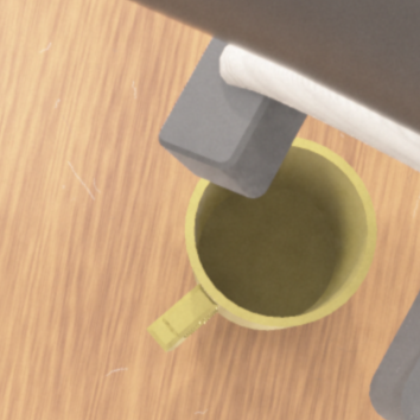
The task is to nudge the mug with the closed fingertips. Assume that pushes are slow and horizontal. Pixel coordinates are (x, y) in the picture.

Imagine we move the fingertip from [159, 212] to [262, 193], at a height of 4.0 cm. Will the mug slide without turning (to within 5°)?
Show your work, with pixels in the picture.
In the picture, it goes mostly right.
The center of mass is at [261, 254].
The push's line passes above the center of mass.
Pushing right, above the center of mass, turns it clockwise.
Answer: No.
